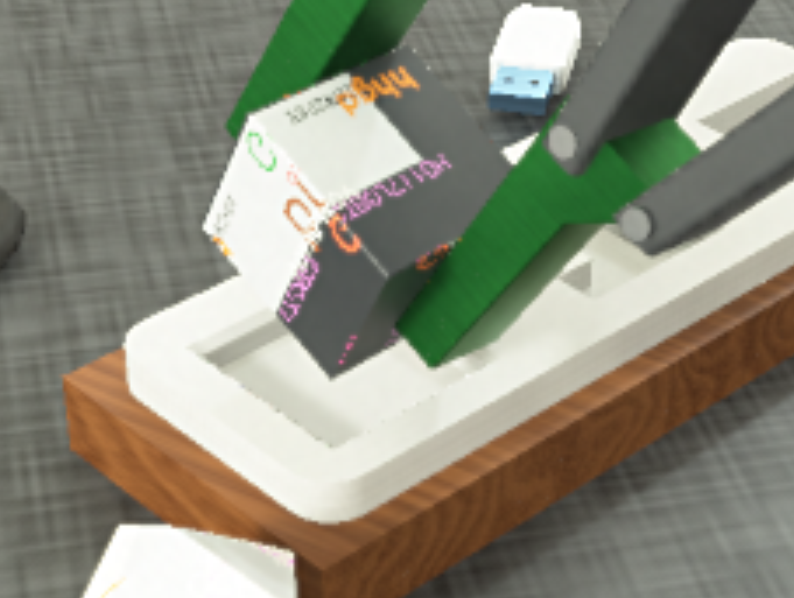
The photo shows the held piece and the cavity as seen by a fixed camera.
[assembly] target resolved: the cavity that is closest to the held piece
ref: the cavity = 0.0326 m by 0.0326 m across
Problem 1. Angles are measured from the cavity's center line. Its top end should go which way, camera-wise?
Away from the camera.
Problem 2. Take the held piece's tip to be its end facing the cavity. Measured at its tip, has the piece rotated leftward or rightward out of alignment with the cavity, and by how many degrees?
Leftward, 18°
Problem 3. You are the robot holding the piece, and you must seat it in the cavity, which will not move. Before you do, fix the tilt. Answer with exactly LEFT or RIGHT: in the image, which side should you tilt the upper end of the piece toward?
LEFT
